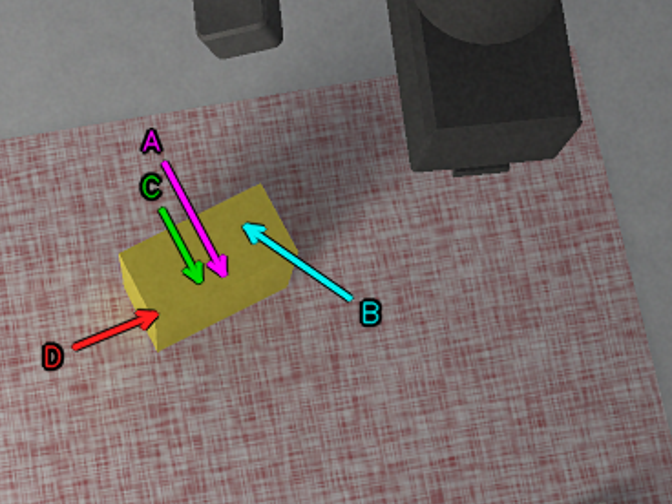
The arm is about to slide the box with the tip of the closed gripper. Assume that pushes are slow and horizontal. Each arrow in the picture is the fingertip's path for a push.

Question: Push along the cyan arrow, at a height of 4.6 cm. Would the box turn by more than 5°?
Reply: Yes
